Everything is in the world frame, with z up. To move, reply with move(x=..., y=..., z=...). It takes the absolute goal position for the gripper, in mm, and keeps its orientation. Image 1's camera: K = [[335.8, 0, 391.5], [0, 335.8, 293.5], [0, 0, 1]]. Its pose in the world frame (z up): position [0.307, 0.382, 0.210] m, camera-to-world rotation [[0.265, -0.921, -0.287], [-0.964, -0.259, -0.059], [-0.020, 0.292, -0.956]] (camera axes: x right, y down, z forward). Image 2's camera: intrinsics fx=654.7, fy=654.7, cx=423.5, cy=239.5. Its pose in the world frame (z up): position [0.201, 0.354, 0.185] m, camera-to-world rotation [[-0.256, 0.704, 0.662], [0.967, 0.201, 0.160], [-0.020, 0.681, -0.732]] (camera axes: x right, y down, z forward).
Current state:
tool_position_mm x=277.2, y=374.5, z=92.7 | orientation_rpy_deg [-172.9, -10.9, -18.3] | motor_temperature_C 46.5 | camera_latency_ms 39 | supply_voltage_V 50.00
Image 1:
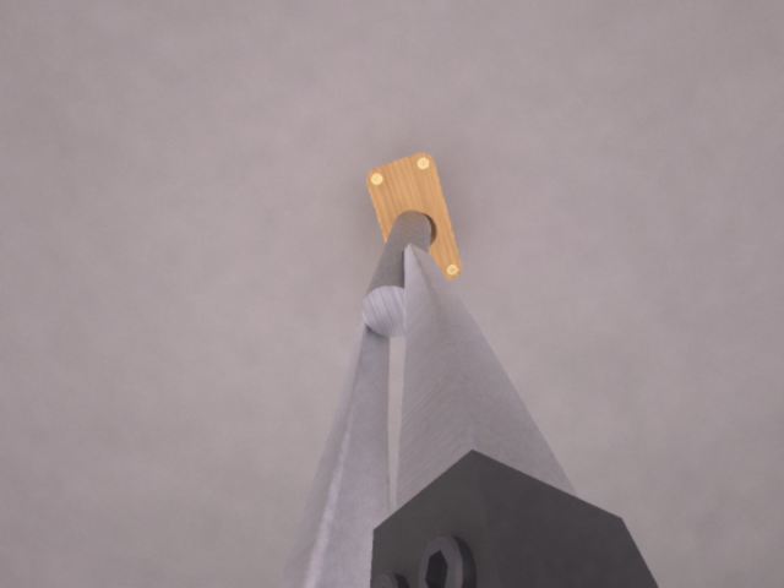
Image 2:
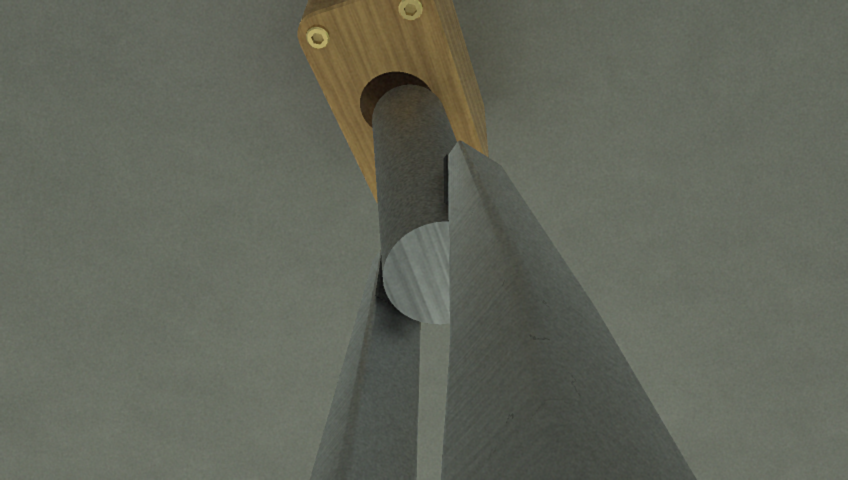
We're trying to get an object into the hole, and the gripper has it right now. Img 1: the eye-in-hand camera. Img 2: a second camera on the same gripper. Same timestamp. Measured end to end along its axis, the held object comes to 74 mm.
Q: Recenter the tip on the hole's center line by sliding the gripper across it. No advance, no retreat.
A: move(x=276.2, y=371.0, z=92.7)
